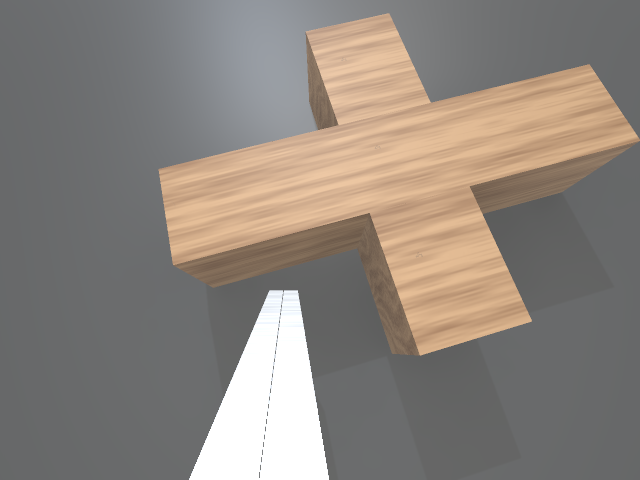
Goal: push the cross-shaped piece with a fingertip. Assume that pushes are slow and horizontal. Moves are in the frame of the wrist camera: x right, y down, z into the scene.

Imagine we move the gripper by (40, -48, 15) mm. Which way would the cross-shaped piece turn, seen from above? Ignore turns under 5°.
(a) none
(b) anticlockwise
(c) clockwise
a

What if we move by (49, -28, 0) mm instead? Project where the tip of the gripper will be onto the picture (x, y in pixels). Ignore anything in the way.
(462, 206)

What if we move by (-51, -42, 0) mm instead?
(102, 155)

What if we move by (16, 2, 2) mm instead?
(342, 310)
